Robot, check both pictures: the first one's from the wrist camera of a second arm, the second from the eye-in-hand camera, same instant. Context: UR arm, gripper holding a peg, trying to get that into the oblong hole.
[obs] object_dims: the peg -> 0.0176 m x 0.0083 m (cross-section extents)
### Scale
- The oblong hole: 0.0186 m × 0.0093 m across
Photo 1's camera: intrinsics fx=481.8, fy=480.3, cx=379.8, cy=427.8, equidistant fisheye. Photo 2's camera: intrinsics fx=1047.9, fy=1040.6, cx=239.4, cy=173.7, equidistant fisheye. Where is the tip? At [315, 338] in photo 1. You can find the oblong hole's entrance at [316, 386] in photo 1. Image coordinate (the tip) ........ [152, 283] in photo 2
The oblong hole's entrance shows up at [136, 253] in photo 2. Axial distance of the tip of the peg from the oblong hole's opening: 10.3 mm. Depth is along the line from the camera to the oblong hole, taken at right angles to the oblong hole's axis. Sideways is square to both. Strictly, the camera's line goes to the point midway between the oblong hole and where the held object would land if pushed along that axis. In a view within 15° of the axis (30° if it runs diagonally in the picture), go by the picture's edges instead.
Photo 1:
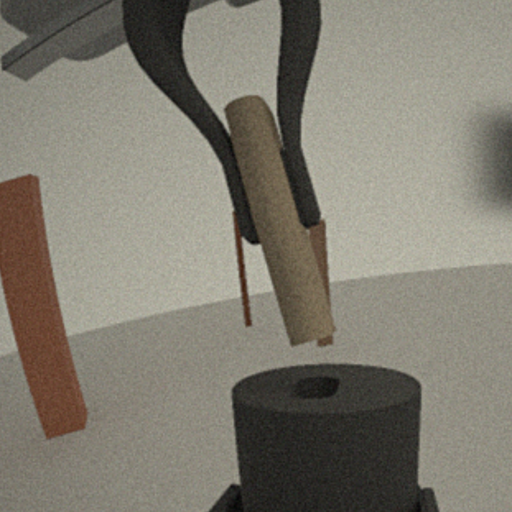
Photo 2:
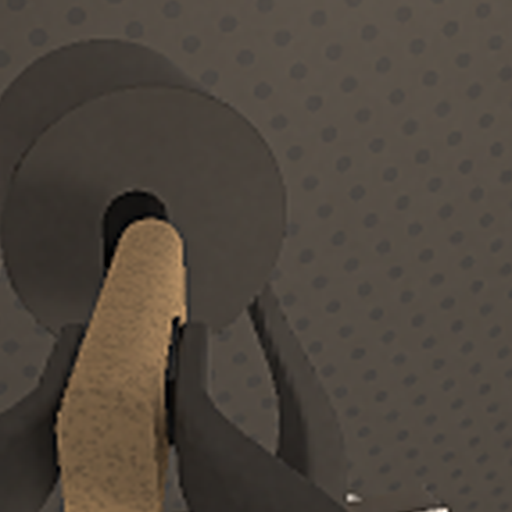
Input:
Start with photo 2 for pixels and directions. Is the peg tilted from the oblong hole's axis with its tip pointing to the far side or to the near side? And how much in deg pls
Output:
11° to the far side

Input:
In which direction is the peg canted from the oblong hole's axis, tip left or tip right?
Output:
Right

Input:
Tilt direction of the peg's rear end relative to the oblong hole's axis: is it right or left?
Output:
Left

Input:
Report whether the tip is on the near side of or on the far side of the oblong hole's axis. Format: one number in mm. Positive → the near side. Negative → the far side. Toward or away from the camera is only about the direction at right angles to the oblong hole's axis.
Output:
0

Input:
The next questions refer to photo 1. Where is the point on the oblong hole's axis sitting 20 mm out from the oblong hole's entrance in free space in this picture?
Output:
[314, 290]

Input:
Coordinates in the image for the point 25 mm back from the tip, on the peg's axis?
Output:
[280, 223]

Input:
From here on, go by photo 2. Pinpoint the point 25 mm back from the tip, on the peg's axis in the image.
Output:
[135, 357]

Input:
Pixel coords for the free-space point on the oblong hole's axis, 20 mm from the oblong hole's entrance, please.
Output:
[169, 310]

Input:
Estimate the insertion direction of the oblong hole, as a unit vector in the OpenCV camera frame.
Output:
[-0.29, -0.28, 0.91]

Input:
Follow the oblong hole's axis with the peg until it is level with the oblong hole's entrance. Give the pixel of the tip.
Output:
[136, 255]

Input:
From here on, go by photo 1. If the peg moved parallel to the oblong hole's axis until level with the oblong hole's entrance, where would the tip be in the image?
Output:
[316, 387]
